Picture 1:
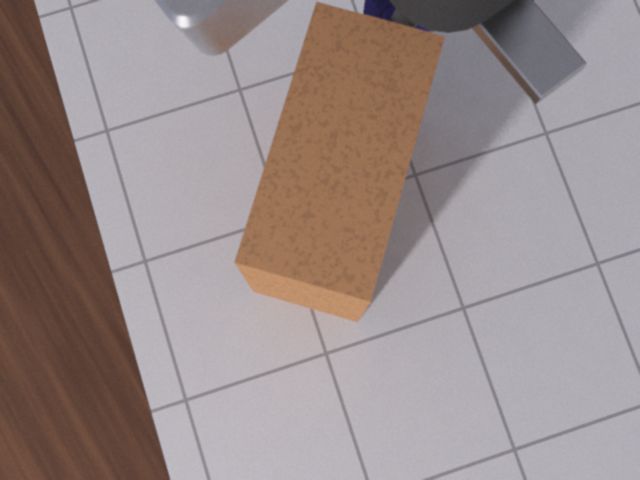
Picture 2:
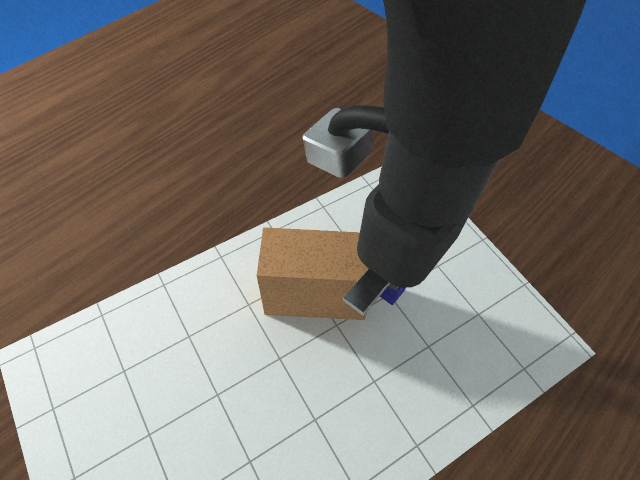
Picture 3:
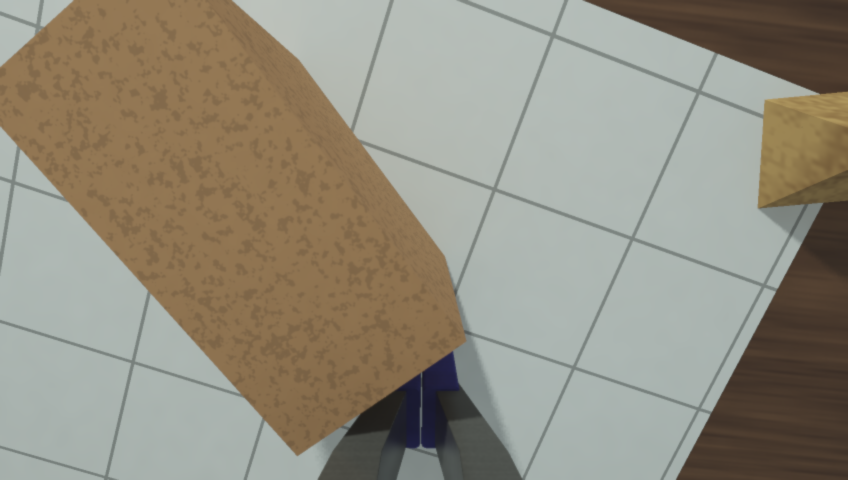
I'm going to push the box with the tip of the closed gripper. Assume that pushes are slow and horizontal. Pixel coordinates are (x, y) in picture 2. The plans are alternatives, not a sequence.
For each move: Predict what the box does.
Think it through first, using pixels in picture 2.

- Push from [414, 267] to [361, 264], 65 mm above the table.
Center of mass: [316, 276]
Looking along the push, its line passes 1 mm left of the center of mass.
That leaves almost no lever to turn it.
Answer: It slides along with almost no turn.

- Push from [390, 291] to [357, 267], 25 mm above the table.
Center of mass: [316, 276]
Looking along the push, its line passes 36 mm right of the center of mass.
Pushing on the right turns it counterclockwise.
Answer: It slides, and turns counterclockwise by about 15° (seen from above).

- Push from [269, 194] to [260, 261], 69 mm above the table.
Center of mass: [316, 276]
Looking along the push, its line passes 46 mm right of the center of mass.
Pushing on the right turns it counterclockwise.
Answer: It slides, and turns counterclockwise by about 30° (seen from above).

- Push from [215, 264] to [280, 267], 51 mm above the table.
Center of mass: [316, 276]
The line of the push goes through the center of mass.
That leaves almost no lever to turn it.
Answer: It slides along with almost no turn.

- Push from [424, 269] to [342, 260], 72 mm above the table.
Center of mass: [316, 276]
The line of the push goes through the center of mass.
That leaves almost no lever to turn it.
Answer: It slides along with almost no turn.

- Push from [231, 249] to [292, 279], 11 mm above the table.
Center of mass: [316, 276]
Looking along the push, its line passes 1 mm right of the center of mass.
That leaves almost no lever to turn it.
Answer: It slides along with almost no turn.
